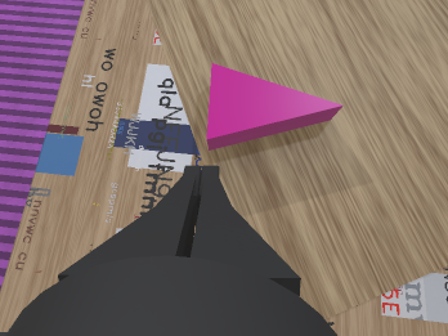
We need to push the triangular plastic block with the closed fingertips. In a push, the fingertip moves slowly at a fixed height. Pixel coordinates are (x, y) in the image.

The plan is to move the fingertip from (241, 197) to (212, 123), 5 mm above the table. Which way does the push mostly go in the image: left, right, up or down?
up

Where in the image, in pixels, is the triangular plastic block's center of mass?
(252, 109)

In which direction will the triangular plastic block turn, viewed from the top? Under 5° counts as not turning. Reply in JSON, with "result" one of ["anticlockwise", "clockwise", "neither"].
{"result": "clockwise"}
